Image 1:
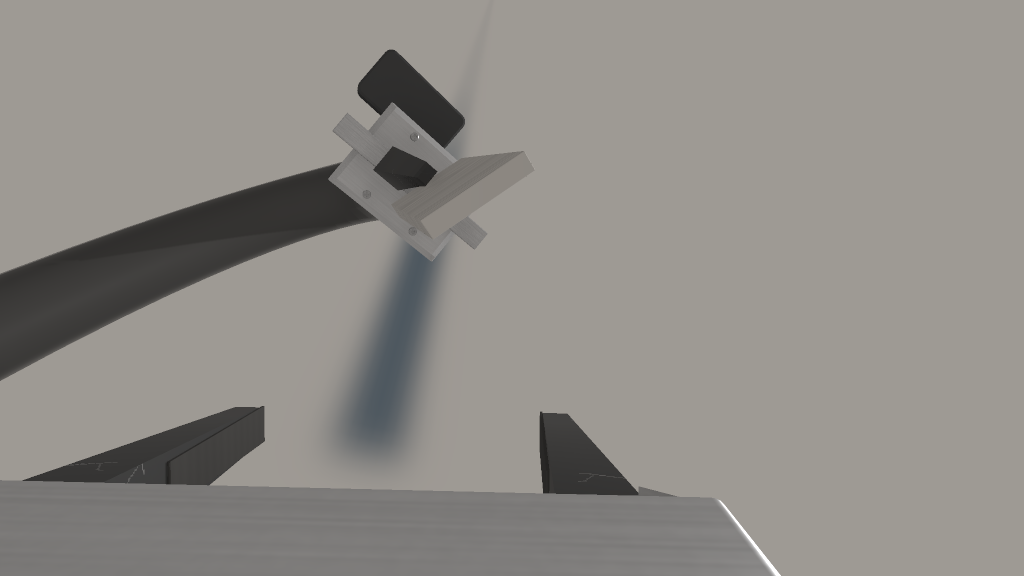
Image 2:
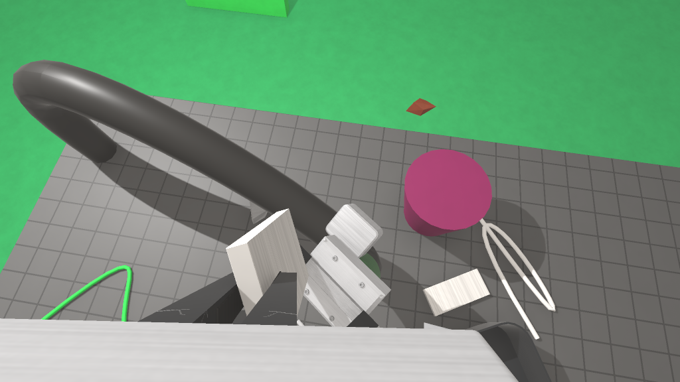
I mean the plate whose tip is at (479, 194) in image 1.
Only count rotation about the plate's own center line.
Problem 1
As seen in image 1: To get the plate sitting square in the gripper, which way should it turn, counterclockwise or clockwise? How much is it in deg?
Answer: 17 deg counterclockwise
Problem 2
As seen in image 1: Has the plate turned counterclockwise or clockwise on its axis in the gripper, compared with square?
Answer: Clockwise
